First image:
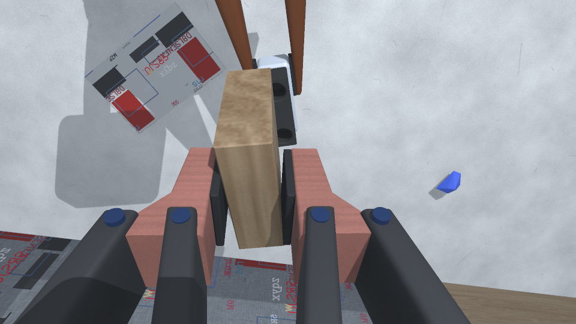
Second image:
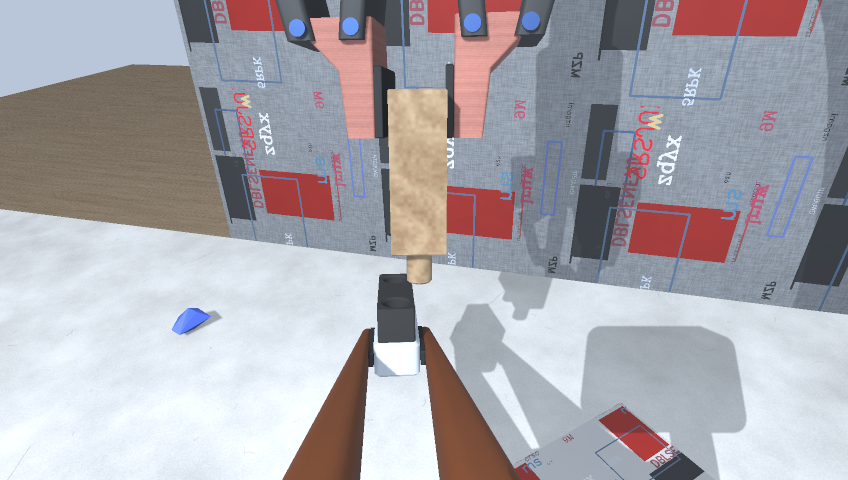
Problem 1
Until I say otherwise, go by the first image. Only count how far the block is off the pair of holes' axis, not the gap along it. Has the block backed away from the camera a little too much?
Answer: No
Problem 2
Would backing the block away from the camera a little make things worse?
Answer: No
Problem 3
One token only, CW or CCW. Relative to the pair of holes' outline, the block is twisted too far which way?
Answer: CW
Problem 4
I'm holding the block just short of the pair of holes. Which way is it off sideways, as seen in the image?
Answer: Left.
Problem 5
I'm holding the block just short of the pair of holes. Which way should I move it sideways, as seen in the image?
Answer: Right.
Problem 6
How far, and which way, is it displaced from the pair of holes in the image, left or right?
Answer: 10 mm left
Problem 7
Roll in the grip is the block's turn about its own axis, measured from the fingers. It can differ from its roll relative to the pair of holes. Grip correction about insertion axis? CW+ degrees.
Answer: +7°
